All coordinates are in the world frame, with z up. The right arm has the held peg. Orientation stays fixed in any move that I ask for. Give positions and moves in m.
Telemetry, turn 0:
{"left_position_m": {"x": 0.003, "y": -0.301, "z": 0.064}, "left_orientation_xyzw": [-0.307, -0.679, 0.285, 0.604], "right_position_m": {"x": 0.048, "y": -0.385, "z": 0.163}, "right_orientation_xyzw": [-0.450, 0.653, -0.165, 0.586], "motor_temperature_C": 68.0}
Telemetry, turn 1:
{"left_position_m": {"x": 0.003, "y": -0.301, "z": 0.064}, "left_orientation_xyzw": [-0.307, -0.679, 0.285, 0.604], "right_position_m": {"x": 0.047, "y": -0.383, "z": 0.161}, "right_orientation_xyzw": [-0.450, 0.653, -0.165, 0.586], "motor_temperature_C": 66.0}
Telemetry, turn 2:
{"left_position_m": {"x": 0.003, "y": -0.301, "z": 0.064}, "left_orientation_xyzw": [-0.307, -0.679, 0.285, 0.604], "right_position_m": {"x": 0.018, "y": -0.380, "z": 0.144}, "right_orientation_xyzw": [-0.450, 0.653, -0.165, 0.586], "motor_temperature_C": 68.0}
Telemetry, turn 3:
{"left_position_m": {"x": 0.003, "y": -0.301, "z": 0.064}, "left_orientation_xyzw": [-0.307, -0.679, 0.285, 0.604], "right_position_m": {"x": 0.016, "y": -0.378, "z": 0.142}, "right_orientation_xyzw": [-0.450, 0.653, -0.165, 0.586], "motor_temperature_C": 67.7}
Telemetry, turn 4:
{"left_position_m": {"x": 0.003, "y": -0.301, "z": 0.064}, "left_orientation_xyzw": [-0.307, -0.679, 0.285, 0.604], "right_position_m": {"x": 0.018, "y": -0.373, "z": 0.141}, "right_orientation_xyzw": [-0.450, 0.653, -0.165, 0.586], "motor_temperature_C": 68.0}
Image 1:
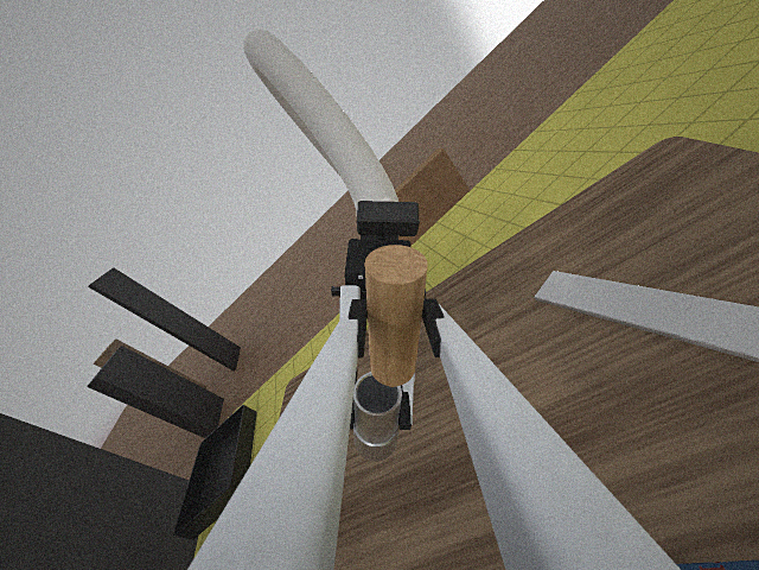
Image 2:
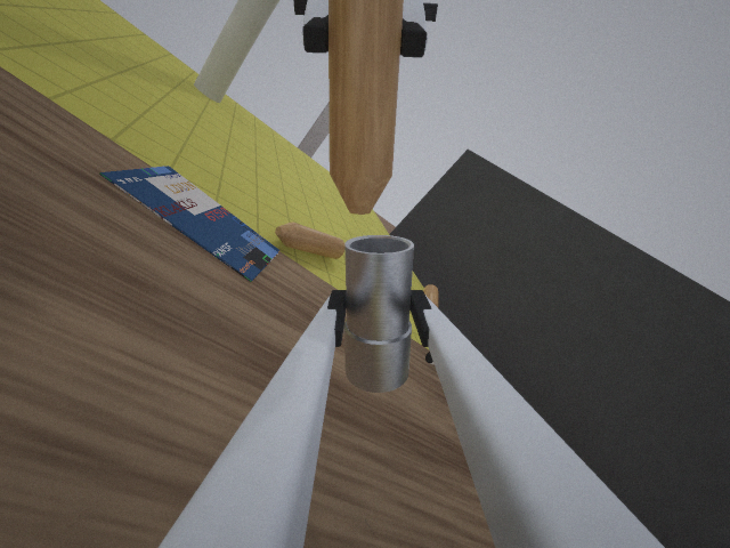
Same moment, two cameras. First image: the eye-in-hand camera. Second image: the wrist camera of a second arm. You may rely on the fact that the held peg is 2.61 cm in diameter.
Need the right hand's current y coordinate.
-0.373
